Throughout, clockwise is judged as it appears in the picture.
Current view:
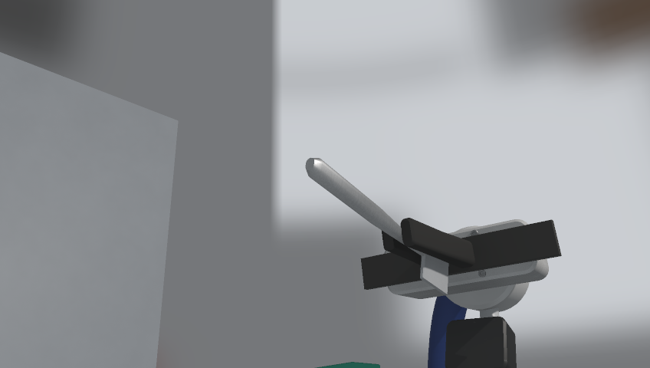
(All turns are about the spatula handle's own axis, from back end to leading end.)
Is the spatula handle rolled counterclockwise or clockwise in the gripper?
clockwise
